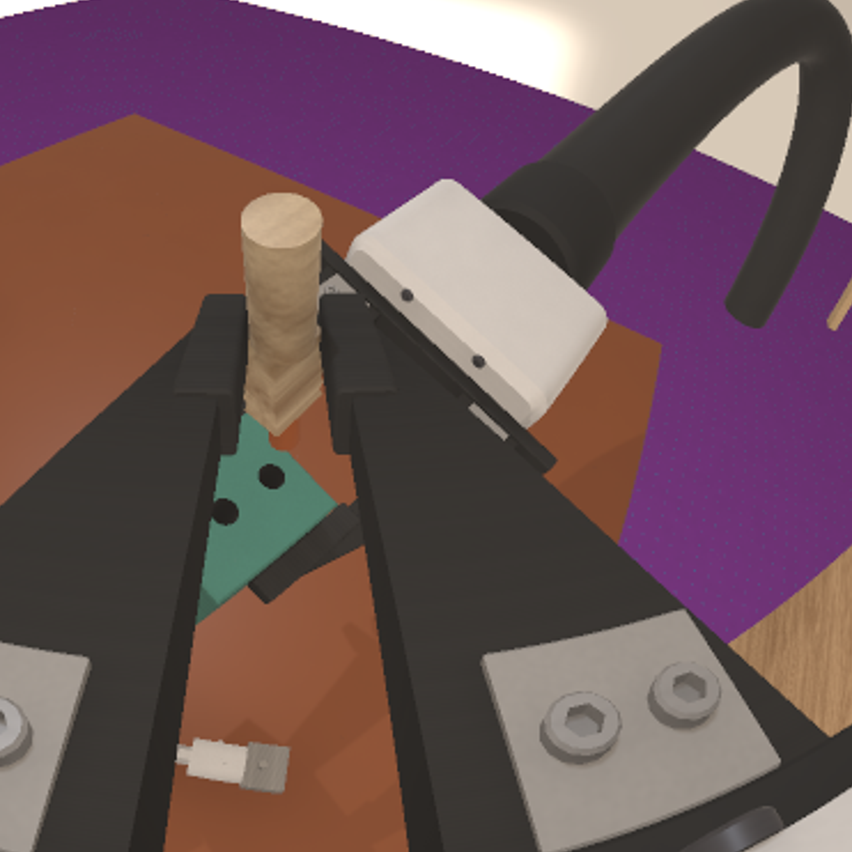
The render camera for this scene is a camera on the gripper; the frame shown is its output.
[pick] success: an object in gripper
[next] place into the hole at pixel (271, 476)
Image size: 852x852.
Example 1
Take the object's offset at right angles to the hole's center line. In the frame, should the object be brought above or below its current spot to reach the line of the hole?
Above
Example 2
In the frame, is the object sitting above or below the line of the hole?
Below
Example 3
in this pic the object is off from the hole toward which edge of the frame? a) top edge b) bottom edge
b
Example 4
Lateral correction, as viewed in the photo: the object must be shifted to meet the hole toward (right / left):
Right
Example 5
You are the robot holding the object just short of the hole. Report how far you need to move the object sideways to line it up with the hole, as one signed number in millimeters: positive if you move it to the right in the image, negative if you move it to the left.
+5 mm
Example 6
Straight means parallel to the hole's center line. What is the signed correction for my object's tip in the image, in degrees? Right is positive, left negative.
-18°
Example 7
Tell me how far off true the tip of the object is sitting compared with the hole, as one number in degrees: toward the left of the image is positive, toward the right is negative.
-18°
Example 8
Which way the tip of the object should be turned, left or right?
It should be turned to the left.
